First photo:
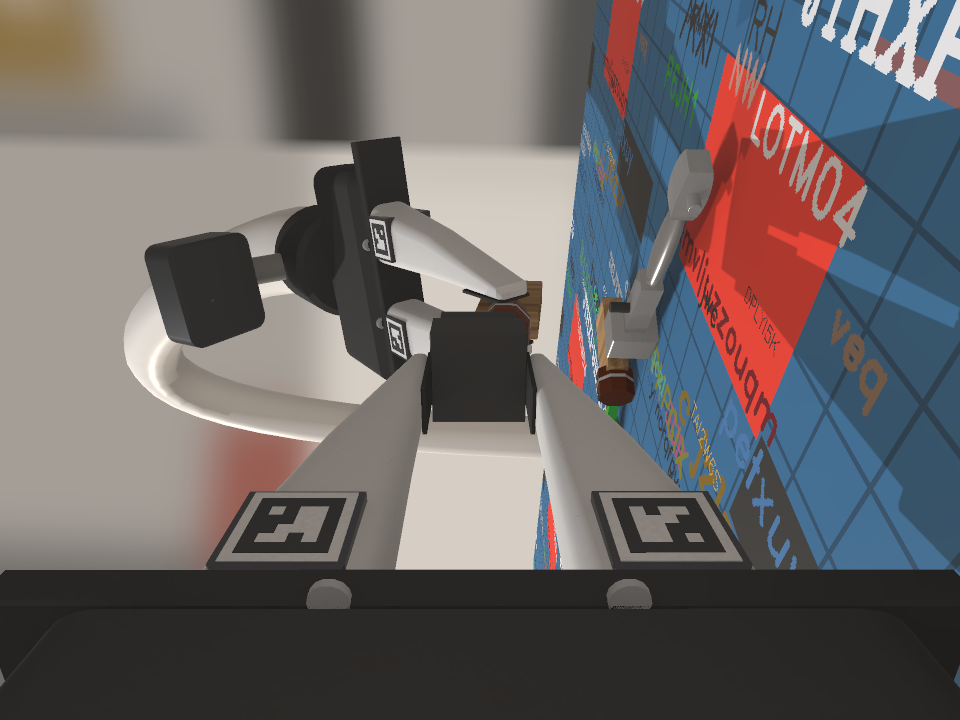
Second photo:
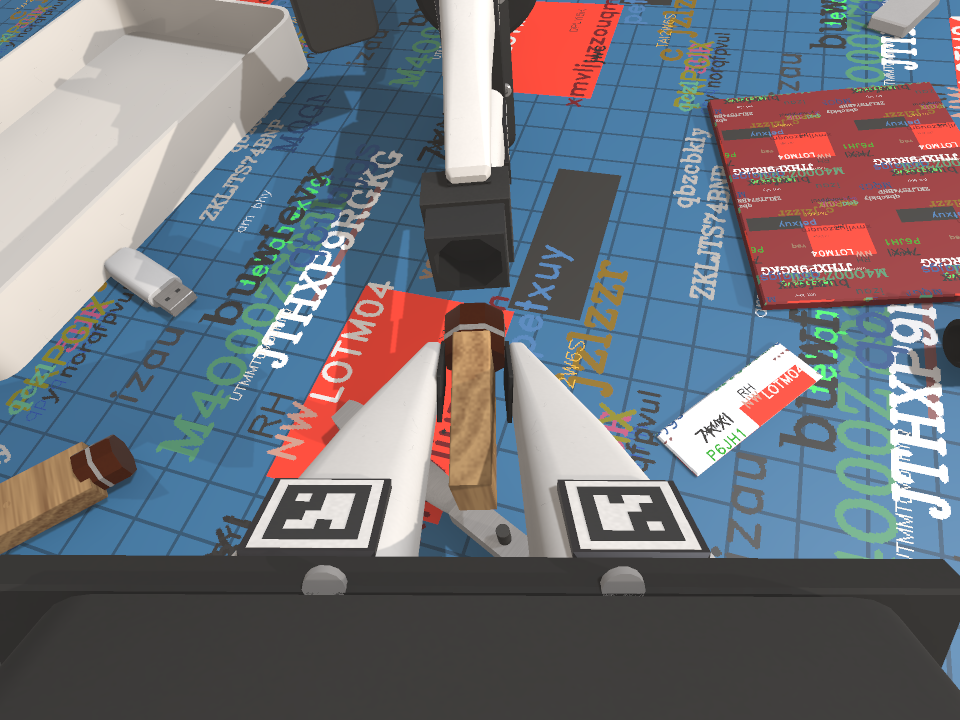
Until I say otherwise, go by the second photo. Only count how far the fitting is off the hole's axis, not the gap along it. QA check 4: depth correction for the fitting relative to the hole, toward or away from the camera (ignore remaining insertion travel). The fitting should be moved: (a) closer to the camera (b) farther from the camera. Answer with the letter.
a

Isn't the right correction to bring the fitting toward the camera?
Yes

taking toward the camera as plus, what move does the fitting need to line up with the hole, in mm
+7 mm

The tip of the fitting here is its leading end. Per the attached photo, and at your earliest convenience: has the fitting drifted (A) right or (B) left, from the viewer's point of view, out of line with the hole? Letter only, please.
A

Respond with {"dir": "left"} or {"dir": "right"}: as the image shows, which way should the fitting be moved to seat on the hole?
{"dir": "left"}

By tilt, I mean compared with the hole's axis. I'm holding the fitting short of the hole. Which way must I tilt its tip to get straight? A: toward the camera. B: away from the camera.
B

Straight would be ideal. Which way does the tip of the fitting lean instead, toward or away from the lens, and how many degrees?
Toward the lens, 7°
